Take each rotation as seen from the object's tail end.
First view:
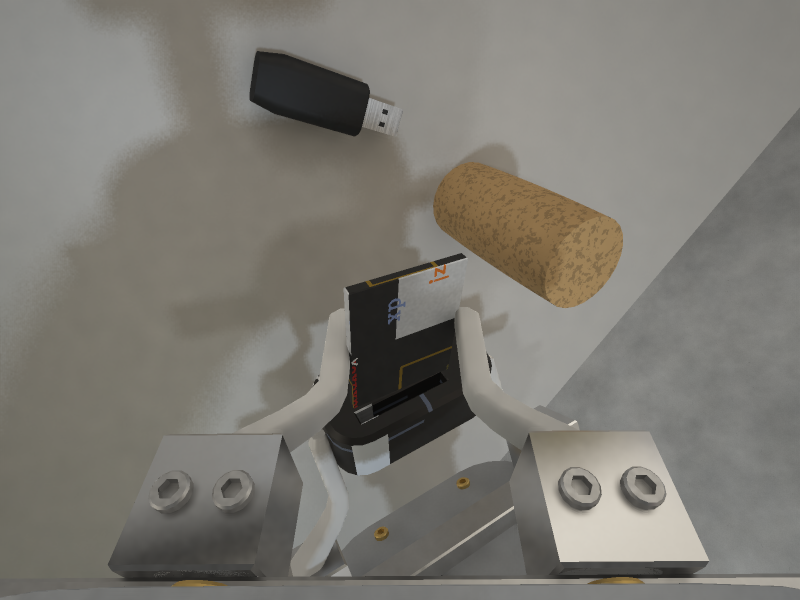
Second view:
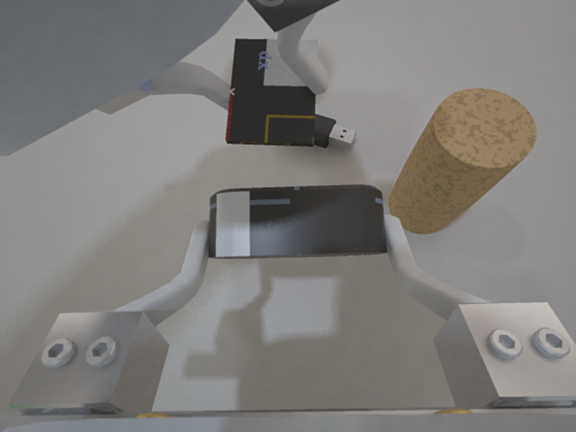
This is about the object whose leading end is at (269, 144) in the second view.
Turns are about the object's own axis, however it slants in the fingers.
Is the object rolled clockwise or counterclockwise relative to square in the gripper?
counterclockwise
